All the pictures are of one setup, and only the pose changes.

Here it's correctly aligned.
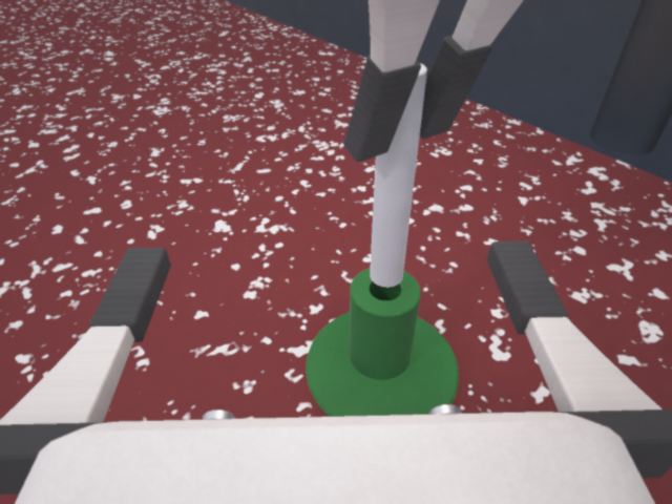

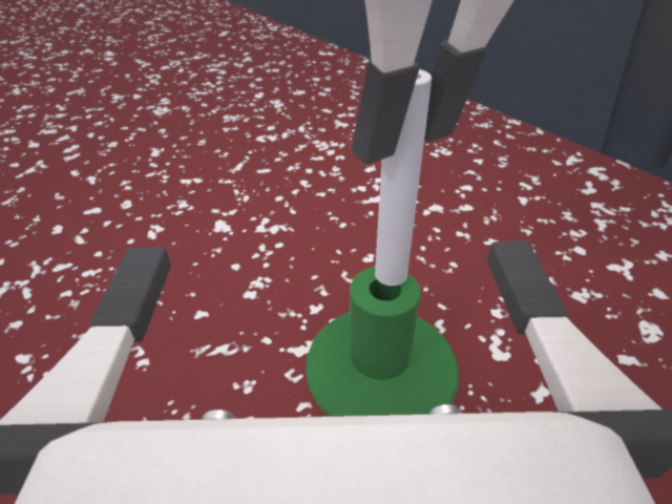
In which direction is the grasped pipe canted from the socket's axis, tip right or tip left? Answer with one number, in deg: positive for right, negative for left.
0

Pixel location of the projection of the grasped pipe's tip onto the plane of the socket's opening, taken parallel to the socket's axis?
[390, 281]

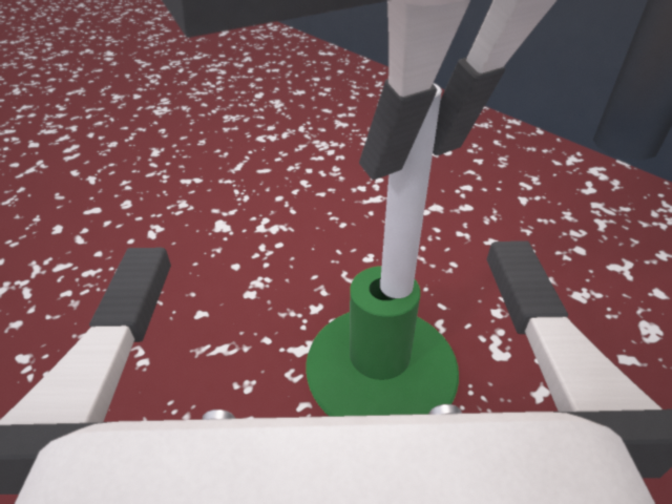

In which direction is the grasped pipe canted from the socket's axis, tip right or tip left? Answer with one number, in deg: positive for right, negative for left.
0

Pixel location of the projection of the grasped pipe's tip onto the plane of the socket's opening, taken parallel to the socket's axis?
[396, 289]
